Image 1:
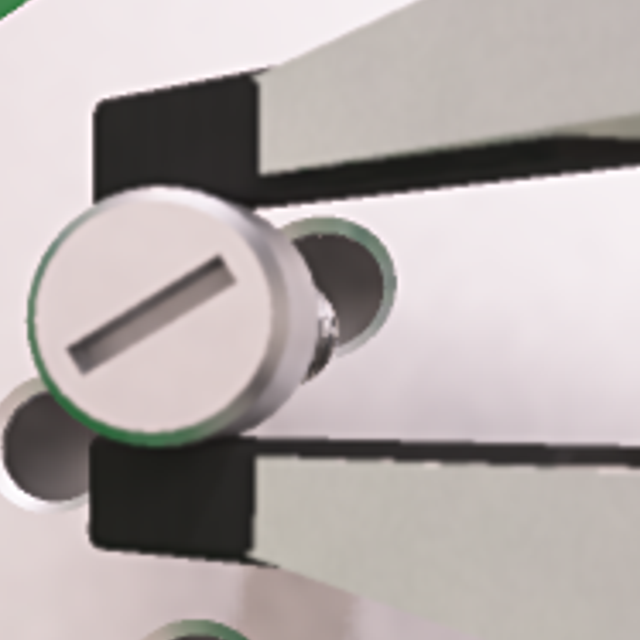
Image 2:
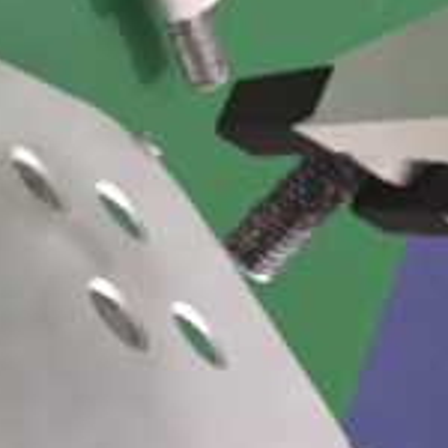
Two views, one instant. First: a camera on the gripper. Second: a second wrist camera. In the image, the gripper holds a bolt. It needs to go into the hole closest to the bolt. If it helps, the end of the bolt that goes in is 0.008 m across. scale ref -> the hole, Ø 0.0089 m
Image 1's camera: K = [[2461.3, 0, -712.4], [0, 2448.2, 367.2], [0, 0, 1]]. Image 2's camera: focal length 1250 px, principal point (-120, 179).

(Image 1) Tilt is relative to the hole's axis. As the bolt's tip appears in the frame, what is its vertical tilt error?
Tip tilted up

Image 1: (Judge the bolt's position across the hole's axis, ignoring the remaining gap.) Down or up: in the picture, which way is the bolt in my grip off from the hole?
down

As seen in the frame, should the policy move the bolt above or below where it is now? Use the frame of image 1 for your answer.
Above
